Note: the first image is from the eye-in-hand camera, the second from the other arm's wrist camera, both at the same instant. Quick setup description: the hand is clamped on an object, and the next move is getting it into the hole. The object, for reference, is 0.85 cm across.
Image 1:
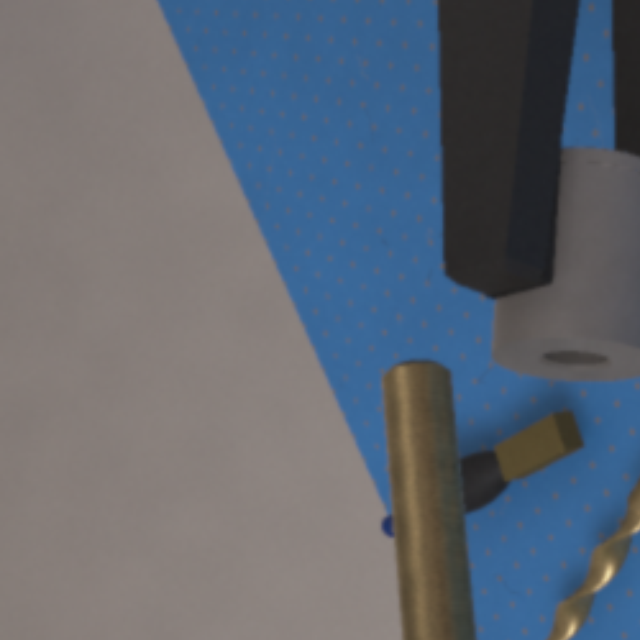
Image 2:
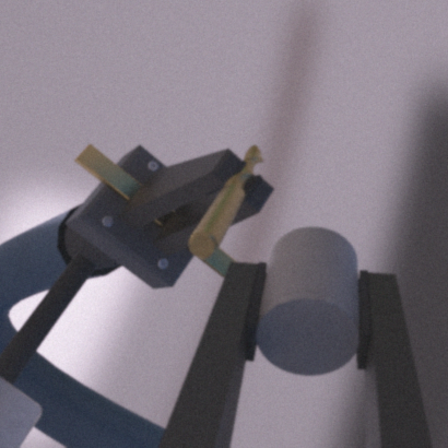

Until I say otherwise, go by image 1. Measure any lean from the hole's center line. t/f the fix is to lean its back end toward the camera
false

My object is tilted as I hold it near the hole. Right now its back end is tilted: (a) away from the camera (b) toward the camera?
b

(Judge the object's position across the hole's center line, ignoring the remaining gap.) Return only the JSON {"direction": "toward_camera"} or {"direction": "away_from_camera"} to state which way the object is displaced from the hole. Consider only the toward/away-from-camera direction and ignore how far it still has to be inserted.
{"direction": "toward_camera"}

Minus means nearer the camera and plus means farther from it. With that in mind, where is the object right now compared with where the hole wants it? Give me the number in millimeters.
-25 mm

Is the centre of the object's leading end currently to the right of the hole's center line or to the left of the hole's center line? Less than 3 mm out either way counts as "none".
left

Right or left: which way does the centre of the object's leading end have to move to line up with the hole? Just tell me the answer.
right
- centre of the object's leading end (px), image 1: [415, 370]
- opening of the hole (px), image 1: [575, 360]
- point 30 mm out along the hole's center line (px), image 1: [562, 574]
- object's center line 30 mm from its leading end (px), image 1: [437, 612]
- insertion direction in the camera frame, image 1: [0.07, -0.98, 0.16]
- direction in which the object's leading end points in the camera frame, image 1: [-0.09, -0.95, 0.29]
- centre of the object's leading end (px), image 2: [202, 246]
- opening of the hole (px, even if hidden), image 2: [313, 263]
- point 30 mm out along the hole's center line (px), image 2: [318, 201]
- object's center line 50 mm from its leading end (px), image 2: [237, 186]
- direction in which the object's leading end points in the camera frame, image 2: [-0.04, 0.23, -0.97]
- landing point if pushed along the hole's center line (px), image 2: [195, 267]
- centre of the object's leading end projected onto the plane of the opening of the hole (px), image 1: [421, 298]

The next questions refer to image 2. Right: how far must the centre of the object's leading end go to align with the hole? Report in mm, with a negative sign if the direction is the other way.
31

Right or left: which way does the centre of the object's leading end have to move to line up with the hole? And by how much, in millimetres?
right, 31 mm
